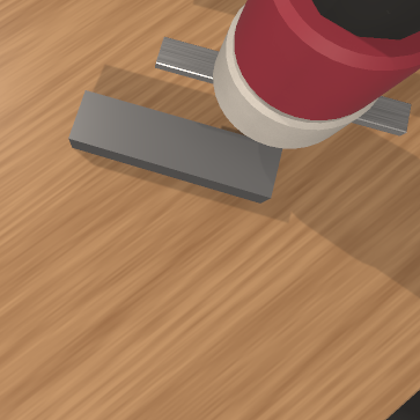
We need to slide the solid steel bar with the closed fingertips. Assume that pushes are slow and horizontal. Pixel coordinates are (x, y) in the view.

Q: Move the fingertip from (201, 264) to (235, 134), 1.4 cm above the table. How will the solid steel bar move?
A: It slides, and turns counterclockwise by about 30° (seen from above).
